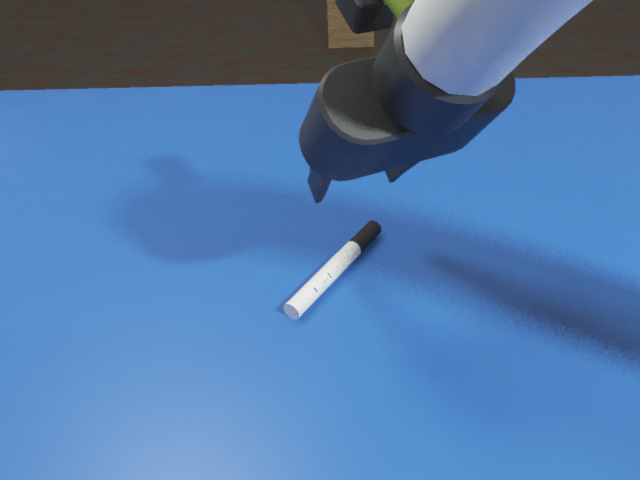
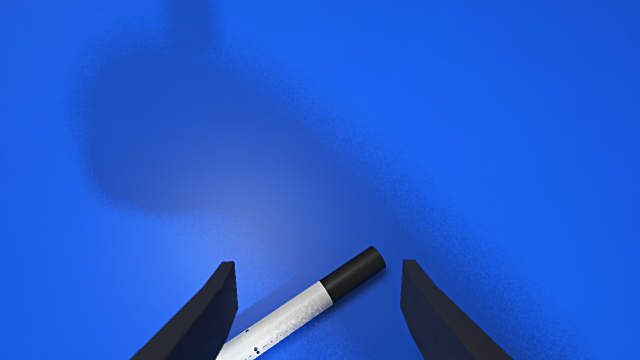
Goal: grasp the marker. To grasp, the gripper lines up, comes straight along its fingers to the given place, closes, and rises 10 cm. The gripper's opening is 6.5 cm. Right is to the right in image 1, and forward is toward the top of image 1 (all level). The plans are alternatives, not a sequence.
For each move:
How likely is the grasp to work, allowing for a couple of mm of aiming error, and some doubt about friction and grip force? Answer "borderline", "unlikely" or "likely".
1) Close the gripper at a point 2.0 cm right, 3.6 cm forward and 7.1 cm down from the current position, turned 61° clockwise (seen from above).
likely
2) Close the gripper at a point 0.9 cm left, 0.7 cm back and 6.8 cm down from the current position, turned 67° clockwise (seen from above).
borderline
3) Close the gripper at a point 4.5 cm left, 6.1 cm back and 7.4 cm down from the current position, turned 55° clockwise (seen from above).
likely
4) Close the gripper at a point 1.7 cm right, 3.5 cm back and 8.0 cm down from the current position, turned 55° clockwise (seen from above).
unlikely
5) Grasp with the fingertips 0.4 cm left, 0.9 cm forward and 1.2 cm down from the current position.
unlikely
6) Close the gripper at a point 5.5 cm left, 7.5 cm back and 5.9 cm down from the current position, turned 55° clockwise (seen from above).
unlikely
